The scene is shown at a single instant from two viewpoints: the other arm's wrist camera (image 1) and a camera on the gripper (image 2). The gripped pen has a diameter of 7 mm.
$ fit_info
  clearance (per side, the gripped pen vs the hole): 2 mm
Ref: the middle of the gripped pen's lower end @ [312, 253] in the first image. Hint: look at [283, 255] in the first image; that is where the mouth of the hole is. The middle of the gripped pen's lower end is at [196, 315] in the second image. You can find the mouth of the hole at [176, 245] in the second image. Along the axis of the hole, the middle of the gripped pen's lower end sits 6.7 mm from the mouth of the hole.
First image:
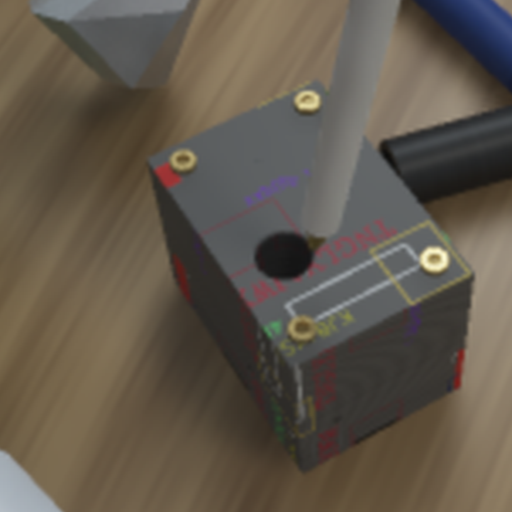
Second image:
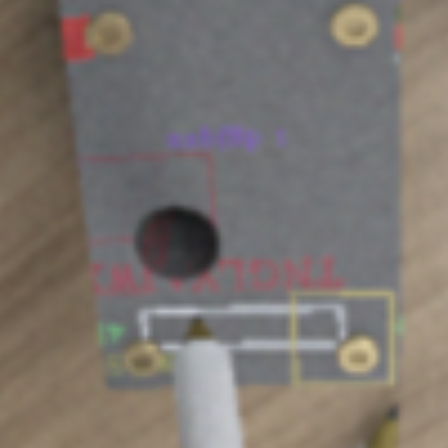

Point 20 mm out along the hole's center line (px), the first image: [277, 190]
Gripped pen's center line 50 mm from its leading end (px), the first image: [357, 70]
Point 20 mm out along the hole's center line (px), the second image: [160, 323]
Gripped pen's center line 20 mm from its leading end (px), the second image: [207, 412]
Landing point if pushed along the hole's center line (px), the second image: [200, 289]
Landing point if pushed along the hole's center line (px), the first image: [313, 274]

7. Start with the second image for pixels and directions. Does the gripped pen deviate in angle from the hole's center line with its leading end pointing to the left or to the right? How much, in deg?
Left, 9 degrees

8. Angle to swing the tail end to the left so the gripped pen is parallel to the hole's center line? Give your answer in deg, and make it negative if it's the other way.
9

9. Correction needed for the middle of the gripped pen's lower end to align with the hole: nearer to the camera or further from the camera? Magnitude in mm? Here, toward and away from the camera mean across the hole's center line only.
Nearer, 6 mm

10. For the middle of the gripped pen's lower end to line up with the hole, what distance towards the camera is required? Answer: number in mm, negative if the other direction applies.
6

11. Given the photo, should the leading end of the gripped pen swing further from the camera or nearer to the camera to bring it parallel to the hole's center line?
Further

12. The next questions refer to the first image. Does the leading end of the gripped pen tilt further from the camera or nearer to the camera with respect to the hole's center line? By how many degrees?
Further, 1 degree

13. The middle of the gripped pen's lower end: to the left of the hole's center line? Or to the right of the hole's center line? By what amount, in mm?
Right, 5 mm

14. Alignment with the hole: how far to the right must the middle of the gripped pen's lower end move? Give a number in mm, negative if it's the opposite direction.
-5
